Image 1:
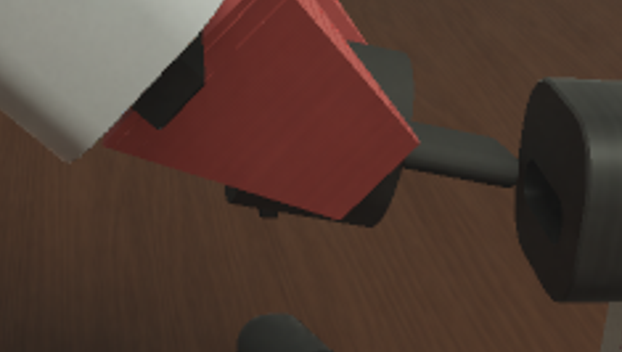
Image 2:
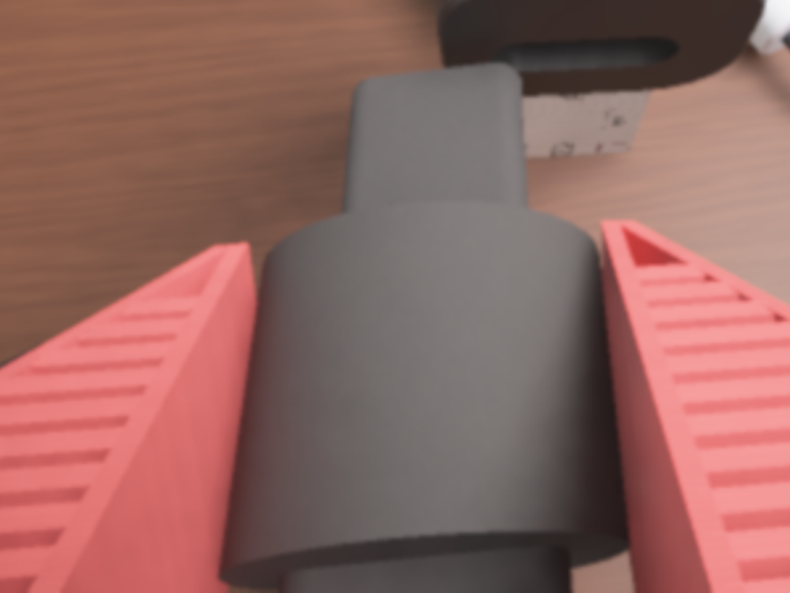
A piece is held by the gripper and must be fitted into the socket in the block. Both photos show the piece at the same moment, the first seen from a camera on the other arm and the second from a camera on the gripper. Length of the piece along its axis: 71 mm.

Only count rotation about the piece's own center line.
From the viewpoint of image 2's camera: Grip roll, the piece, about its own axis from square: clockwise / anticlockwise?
Anticlockwise
